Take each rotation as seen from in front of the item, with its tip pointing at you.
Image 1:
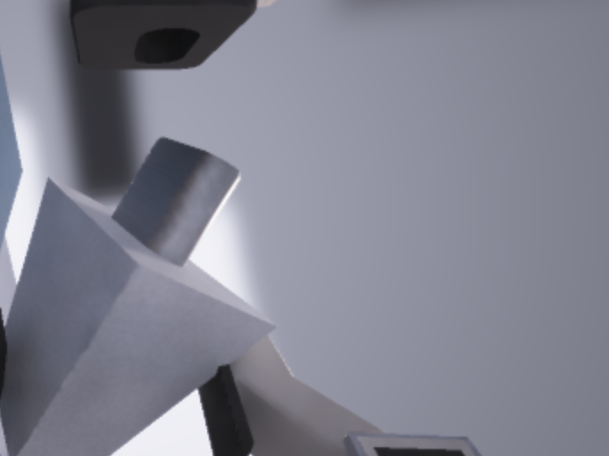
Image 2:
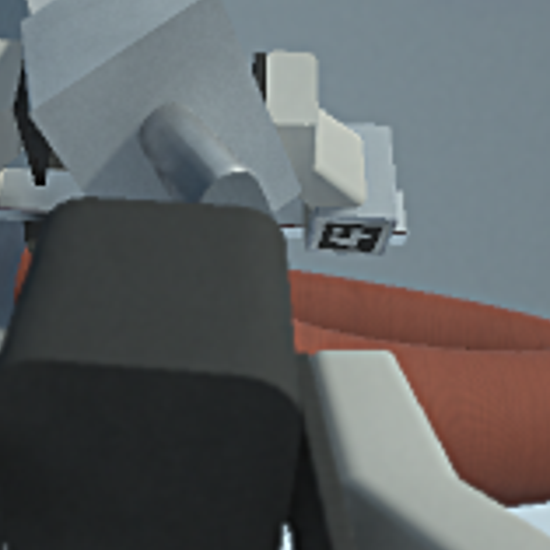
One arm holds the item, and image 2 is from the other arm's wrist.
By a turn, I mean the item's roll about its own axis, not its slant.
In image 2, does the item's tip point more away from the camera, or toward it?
Toward

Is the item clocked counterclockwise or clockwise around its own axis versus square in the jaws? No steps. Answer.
Counterclockwise

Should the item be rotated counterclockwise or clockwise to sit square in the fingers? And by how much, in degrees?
26° clockwise
